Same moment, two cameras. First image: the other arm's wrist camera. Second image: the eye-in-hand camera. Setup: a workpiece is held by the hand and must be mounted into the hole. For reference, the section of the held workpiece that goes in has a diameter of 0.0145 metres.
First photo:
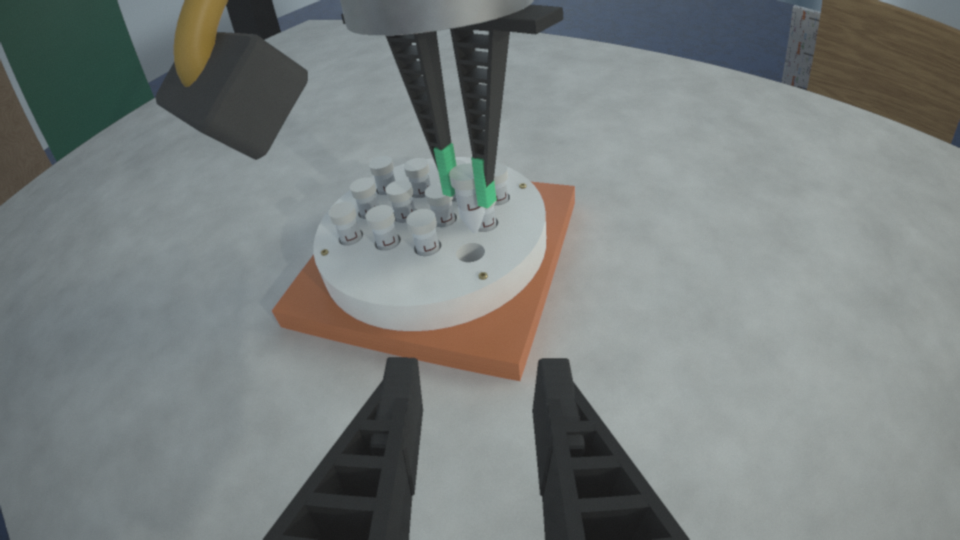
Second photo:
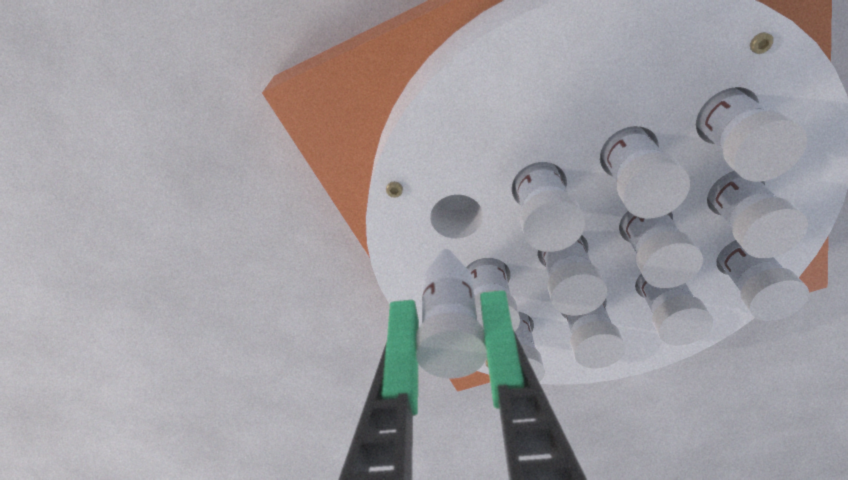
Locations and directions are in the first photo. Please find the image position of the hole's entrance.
(470, 252)

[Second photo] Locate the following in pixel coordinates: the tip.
(445, 253)

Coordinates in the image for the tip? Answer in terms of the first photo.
(474, 231)

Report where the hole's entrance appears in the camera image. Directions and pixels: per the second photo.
(456, 217)

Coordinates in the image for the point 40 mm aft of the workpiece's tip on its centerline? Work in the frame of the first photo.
(465, 173)

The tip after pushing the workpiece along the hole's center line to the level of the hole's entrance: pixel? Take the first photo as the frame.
(478, 252)

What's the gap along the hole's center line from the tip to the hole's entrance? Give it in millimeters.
16.9 mm

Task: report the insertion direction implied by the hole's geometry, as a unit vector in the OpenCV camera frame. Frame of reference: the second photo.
[0.00, -0.59, 0.81]

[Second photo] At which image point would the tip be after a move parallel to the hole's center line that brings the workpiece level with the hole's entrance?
(444, 223)

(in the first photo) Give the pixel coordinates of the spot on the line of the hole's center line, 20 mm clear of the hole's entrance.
(466, 226)

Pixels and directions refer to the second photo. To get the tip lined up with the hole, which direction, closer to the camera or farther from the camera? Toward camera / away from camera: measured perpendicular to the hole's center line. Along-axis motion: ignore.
closer

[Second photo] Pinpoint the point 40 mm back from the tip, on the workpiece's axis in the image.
(451, 351)

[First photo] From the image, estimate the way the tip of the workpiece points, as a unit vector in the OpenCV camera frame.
[0.11, 0.72, 0.68]

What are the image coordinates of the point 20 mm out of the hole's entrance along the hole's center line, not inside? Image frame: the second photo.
(460, 253)

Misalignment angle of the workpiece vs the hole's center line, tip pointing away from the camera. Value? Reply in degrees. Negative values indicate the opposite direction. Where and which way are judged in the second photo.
0

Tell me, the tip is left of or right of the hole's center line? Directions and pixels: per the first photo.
right

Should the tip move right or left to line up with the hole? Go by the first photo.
left
